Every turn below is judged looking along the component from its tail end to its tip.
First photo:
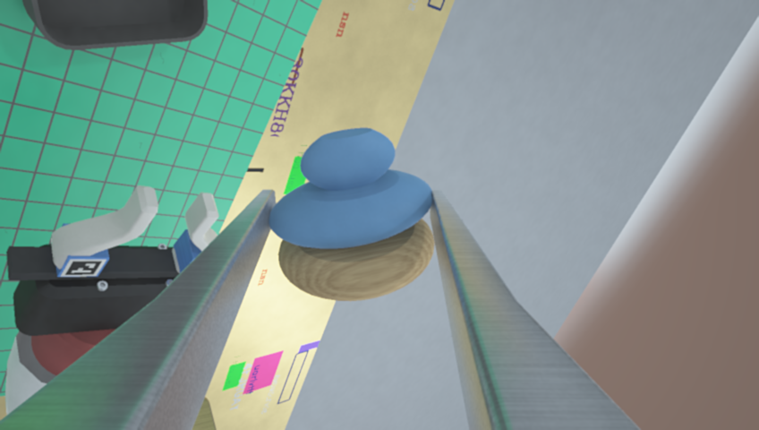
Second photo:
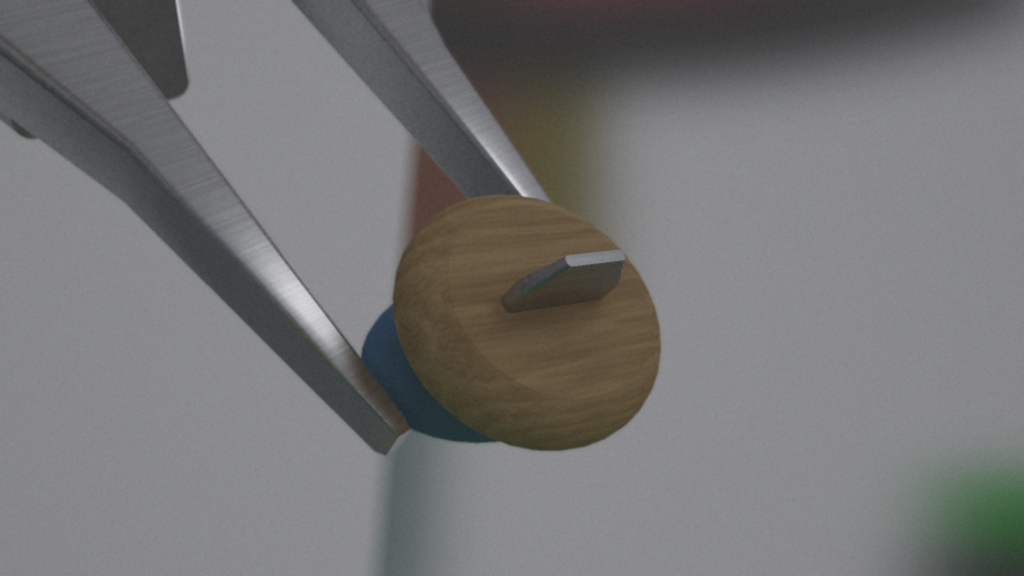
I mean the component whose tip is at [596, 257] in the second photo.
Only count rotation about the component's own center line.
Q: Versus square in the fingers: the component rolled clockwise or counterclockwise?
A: counterclockwise
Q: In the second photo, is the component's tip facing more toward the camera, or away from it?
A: toward
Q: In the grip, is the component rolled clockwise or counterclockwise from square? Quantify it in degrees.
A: counterclockwise, 18 deg
